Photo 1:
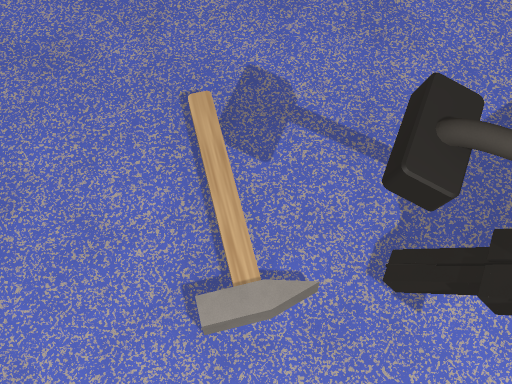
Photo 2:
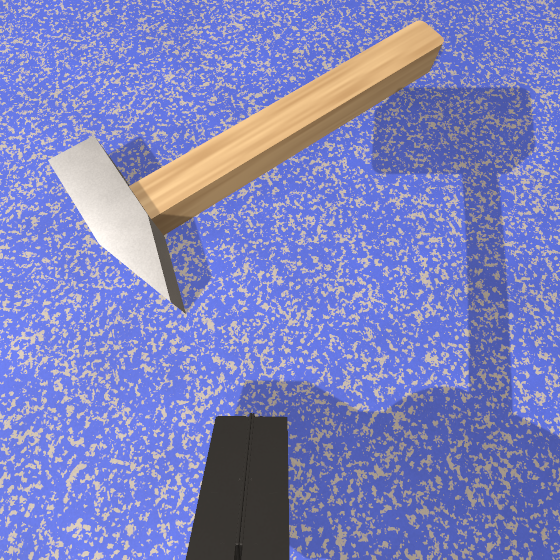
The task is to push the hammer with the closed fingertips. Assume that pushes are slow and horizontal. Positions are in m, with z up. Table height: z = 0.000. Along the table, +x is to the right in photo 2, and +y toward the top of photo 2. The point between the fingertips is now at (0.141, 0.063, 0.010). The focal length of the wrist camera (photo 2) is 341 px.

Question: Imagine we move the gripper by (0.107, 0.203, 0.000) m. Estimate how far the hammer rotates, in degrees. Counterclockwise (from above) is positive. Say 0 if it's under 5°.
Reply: 0

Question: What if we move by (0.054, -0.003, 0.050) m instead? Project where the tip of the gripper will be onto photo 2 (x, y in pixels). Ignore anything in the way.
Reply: (471, 465)

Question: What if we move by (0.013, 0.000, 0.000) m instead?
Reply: (289, 428)

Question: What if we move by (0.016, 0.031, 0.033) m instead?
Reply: (298, 330)

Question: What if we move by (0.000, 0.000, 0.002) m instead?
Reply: (252, 429)

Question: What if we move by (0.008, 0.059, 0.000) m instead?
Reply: (274, 277)

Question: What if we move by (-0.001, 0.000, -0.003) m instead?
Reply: (249, 427)
